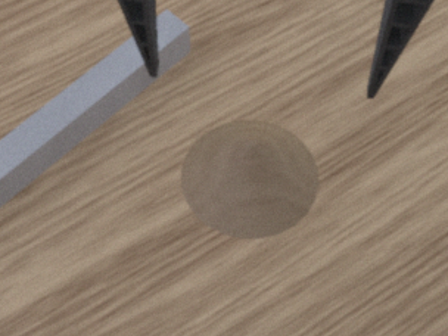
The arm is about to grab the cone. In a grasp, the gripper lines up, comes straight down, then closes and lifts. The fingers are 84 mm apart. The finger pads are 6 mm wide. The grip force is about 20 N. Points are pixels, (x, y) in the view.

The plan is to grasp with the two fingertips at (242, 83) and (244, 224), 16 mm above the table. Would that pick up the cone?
No
